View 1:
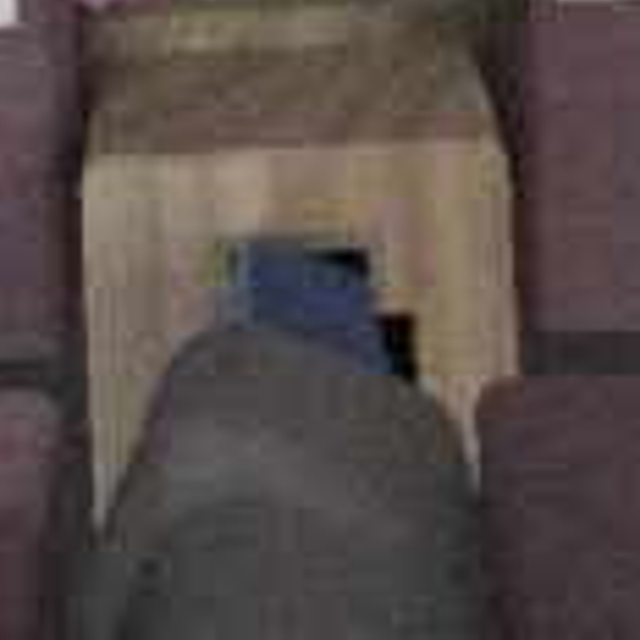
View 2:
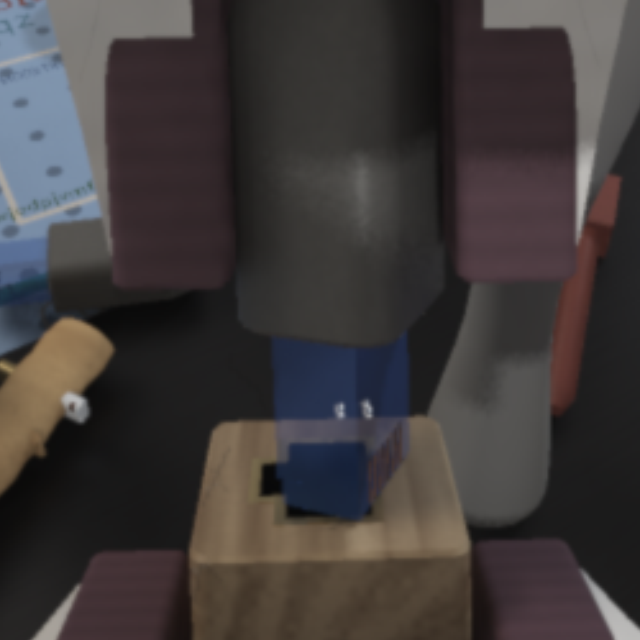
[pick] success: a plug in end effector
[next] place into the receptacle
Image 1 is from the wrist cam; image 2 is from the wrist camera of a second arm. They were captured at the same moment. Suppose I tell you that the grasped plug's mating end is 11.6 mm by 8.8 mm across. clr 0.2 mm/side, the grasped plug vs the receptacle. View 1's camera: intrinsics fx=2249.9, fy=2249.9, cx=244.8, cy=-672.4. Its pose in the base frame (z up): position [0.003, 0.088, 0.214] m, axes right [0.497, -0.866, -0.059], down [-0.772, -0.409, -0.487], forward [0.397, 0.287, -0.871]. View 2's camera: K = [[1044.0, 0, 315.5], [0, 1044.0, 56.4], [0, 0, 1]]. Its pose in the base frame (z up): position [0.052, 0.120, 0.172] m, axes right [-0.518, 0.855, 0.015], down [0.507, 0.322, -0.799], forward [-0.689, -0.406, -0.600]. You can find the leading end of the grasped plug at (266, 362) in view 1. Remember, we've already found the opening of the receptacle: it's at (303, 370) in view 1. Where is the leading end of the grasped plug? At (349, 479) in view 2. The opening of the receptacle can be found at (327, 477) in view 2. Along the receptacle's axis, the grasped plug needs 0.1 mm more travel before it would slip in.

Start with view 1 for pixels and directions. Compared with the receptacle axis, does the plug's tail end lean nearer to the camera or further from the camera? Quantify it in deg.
0.0 degrees
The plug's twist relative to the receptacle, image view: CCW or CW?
CW
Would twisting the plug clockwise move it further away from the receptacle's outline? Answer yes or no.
Yes
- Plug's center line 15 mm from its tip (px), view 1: (270, 526)
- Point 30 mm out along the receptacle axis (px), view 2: (317, 128)
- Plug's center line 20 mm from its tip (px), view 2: (343, 248)
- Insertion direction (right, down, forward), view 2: [0.03, 0.99, 0.13]
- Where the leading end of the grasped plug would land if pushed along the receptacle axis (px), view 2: (349, 480)
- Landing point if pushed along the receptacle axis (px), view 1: (266, 361)
